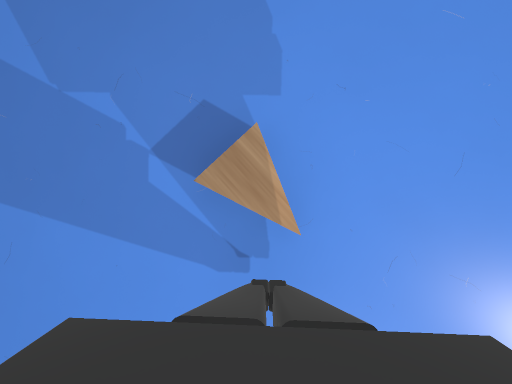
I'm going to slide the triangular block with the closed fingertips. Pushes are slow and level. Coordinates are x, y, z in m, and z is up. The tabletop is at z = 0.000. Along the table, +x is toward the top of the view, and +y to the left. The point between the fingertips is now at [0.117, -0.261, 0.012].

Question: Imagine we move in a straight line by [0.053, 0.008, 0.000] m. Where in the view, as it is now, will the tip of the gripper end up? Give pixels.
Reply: [253, 192]

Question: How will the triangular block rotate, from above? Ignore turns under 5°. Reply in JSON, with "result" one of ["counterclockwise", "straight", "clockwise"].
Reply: {"result": "counterclockwise"}
